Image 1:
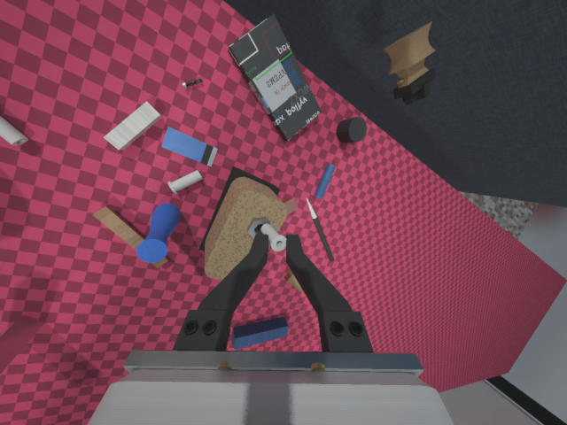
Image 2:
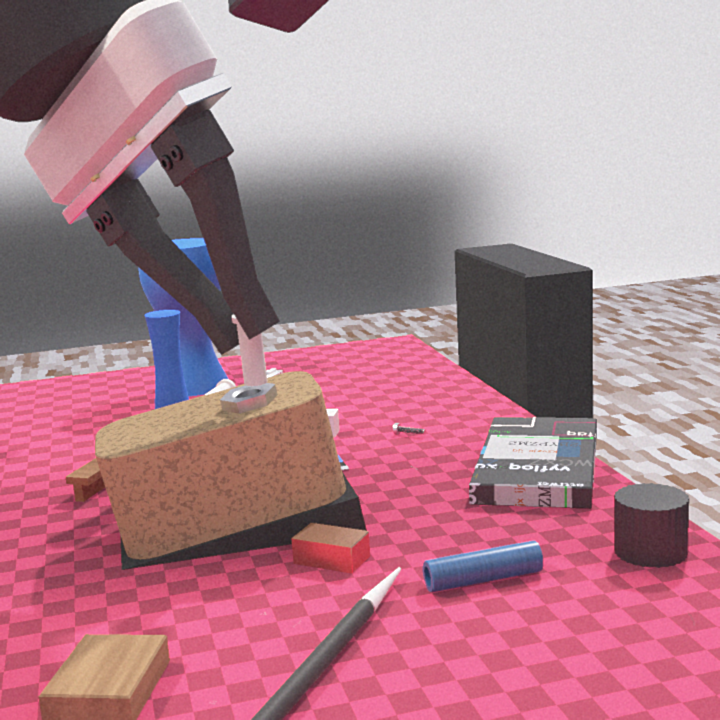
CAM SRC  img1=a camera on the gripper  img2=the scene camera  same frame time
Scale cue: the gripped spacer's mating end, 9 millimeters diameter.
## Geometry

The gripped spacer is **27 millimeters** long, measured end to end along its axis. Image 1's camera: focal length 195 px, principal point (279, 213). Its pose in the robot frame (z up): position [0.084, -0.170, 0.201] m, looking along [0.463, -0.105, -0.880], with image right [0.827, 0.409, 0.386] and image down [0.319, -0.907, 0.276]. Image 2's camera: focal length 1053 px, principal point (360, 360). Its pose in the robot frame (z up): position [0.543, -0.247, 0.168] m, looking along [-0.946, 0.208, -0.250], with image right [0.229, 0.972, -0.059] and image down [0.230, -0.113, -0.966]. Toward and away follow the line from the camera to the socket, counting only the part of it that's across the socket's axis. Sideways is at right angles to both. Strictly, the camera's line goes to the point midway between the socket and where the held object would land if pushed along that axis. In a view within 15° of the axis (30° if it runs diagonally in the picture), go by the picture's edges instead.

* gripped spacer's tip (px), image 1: (266, 228)
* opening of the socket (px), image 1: (261, 230)
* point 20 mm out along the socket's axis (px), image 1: (267, 243)
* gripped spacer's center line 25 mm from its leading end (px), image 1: (278, 242)
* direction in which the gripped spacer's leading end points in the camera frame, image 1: [-0.40, -0.32, 0.86]
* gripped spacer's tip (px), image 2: (255, 382)
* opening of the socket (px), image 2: (247, 391)
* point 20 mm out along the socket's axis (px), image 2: (234, 343)
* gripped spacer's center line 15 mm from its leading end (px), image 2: (251, 345)
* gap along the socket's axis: 3.3 mm
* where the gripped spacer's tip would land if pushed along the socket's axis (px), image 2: (257, 390)
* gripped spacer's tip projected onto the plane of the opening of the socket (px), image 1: (265, 226)
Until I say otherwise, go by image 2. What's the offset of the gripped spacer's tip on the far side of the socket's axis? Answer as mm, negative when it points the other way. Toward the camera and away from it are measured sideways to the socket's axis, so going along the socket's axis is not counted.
-1.7
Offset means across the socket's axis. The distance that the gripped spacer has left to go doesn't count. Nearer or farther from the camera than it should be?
nearer
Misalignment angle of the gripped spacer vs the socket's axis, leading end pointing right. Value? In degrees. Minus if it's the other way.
-8
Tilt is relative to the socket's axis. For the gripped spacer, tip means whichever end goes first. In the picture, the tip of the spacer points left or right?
left
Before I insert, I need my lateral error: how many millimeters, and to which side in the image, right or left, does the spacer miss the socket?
4.0 mm, right
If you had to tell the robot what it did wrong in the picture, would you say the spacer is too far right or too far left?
I'd say it's too far right.
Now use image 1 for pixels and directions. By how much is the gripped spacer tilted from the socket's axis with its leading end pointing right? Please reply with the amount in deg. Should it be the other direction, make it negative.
-7
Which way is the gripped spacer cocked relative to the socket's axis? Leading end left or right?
left
